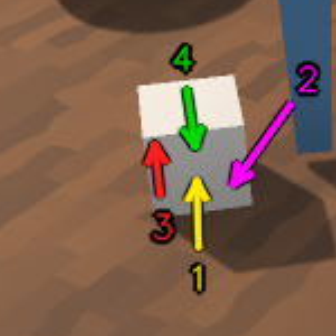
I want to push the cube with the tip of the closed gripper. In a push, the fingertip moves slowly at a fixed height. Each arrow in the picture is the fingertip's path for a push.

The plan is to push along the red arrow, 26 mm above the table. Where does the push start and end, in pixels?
From (160, 195) to (154, 144)

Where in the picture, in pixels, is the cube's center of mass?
(194, 145)

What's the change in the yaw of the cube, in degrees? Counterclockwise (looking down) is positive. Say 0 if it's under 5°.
-14
